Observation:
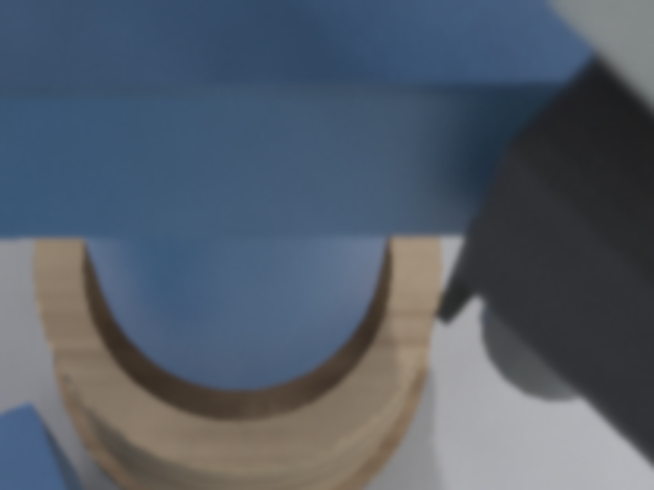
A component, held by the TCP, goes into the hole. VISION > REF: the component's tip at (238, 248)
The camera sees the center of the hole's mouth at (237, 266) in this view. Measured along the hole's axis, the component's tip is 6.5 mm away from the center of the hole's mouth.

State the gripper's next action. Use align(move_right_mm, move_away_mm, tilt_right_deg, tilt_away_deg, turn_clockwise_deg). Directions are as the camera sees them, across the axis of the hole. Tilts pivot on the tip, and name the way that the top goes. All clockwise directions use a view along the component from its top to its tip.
align(-0.2, 0.0, 0, 0, 0)
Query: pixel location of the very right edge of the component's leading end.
(380, 241)
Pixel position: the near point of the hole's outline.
(244, 421)
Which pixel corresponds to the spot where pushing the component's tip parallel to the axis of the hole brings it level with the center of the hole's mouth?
(239, 266)
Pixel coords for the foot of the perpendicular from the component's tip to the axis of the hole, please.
(236, 248)
